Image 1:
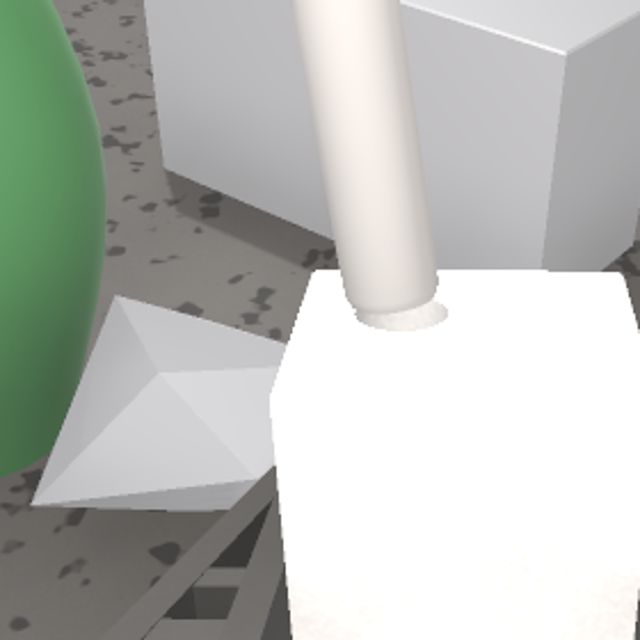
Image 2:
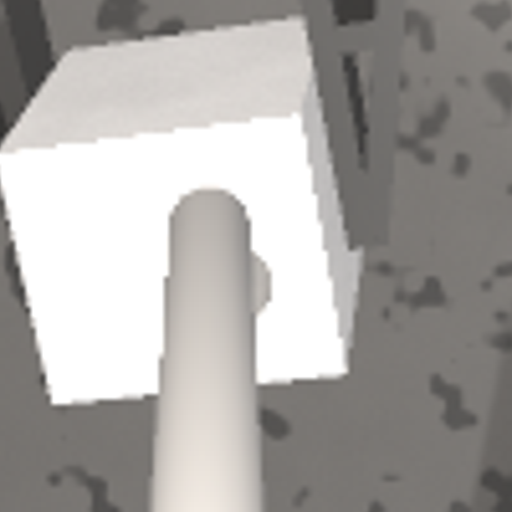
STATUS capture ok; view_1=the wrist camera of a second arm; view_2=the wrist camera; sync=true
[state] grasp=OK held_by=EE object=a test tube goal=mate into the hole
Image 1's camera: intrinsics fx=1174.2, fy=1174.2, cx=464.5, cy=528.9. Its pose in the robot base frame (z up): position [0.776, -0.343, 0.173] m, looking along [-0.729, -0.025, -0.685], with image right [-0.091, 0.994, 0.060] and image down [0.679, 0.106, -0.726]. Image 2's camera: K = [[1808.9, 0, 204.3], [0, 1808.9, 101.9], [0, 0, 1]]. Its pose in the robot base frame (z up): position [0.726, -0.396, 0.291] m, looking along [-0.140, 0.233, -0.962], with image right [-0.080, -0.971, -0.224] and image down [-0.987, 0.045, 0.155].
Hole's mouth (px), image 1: (402, 312)
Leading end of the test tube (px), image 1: (393, 298)
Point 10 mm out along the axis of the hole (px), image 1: (399, 209)
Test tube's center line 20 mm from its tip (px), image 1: (354, 54)
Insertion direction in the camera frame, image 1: [0.00, 0.84, 0.54]
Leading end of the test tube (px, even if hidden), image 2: (209, 221)
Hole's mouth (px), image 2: (231, 283)
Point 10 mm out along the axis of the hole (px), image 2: (219, 325)
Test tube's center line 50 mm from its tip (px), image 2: (207, 484)
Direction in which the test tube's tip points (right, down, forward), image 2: [0.01, -0.33, 0.94]
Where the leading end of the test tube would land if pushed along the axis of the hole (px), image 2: (216, 201)
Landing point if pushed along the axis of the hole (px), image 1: (395, 353)
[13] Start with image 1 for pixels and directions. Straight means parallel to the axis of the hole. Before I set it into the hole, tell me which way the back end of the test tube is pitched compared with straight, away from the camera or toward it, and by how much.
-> Away from the camera by 2°
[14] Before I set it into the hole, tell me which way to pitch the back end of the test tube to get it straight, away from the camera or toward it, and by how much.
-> Toward the camera by 2°
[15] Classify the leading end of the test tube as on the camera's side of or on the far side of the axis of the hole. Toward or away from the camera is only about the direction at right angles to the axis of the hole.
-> Camera's side
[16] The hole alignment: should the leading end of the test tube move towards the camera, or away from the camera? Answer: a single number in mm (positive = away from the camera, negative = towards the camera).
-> 9.3
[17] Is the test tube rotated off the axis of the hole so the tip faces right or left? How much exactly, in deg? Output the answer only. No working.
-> Right, 7°
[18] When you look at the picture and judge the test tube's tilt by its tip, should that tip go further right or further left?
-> The tip should go further left.
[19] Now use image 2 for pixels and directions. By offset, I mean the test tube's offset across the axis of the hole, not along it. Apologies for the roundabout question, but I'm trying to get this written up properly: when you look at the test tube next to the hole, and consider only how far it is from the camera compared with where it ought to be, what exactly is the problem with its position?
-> It's too close to the camera
